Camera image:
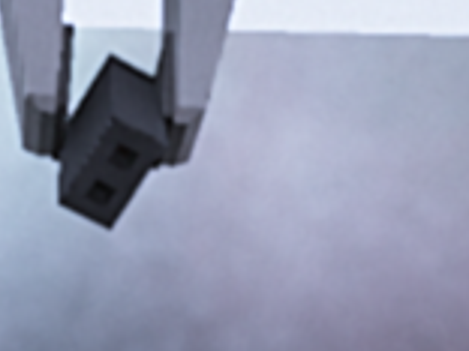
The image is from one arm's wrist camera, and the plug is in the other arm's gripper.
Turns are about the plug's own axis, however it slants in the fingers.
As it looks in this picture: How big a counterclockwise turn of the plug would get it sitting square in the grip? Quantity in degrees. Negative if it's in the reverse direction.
24.8
